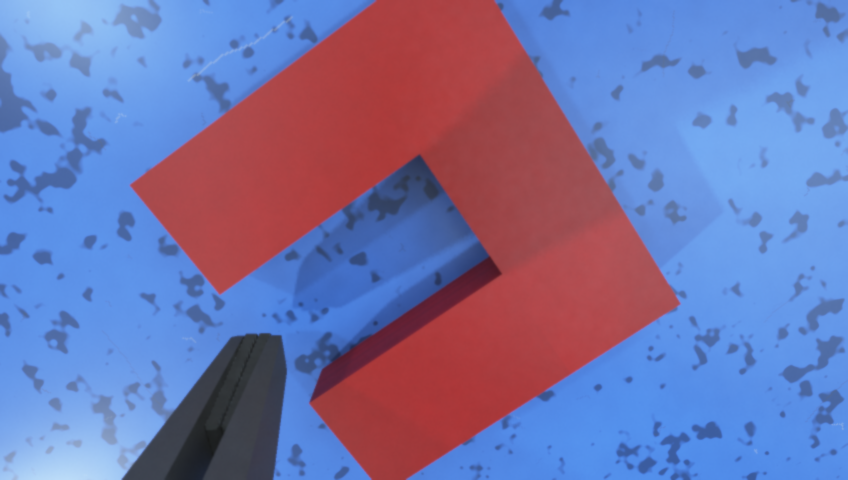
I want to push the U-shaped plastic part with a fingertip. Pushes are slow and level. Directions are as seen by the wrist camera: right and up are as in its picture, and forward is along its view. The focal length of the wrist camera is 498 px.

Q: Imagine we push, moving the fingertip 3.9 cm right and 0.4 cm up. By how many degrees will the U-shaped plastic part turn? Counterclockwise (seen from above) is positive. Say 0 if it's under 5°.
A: 21
